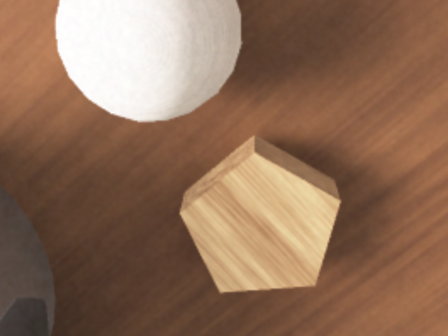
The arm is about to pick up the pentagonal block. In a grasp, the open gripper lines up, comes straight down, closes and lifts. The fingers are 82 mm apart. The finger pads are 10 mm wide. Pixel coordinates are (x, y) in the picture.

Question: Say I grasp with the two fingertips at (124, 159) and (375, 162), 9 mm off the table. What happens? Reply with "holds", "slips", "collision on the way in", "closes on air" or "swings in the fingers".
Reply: slips
